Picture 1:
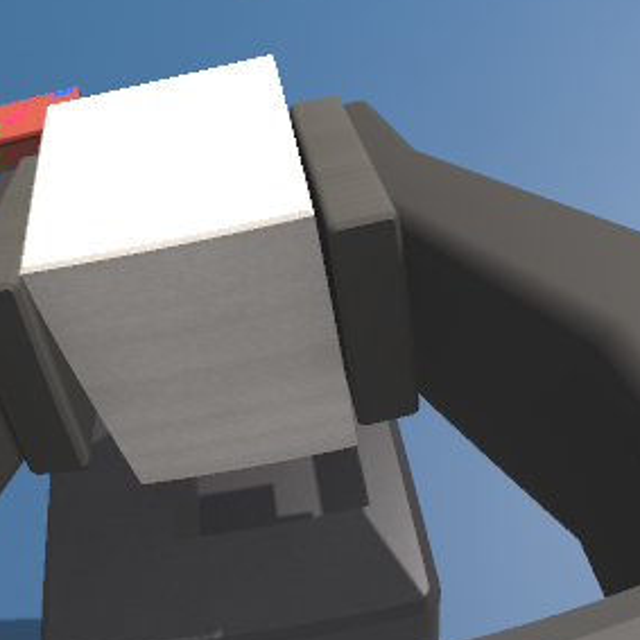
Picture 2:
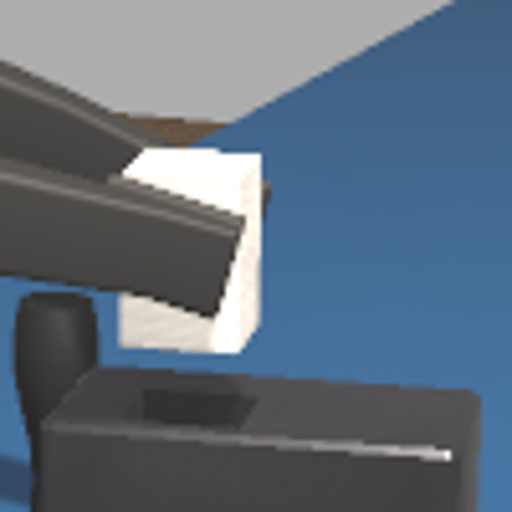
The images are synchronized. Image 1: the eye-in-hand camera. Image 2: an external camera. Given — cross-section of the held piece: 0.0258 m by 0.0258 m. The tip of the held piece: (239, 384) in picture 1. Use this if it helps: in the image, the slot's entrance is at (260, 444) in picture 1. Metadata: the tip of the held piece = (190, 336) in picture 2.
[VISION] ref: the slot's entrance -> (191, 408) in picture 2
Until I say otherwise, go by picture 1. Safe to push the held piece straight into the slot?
Yes. It's lined up and straight, so slide it straight in.
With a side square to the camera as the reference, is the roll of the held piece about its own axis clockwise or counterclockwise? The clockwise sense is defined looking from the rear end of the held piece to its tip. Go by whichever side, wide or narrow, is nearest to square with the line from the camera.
clockwise
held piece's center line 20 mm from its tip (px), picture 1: (204, 283)
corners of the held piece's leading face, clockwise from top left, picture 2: (146, 319), (255, 327), (236, 354), (122, 346)
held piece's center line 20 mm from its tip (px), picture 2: (192, 248)
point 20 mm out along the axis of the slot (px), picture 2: (192, 321)
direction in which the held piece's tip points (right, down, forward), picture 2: [-0.05, 0.96, 0.28]
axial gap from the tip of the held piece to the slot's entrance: 16.5 mm
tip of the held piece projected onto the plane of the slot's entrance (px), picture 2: (189, 408)
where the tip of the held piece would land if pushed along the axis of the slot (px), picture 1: (261, 446)
